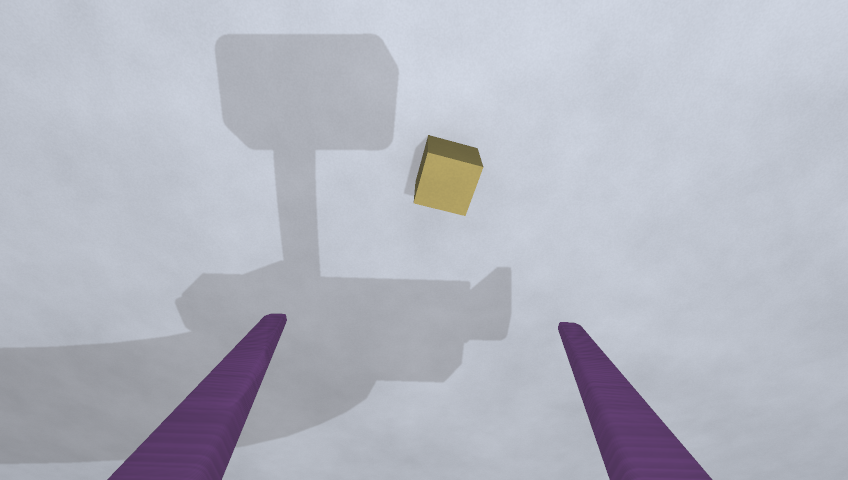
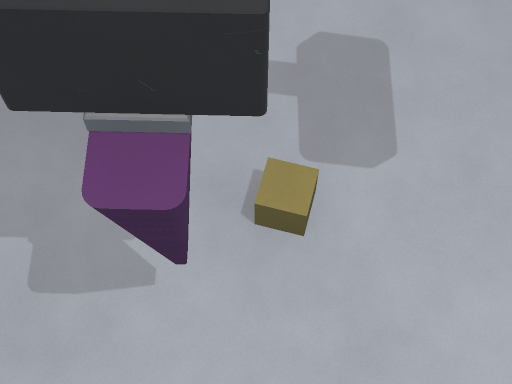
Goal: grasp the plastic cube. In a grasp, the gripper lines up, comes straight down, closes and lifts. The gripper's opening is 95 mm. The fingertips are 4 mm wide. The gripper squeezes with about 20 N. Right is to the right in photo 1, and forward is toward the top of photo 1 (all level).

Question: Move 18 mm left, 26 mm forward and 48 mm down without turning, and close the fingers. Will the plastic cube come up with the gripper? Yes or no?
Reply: No

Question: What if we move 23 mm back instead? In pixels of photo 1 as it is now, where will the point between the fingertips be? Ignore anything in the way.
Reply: (422, 365)

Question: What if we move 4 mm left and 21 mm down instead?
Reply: (414, 284)
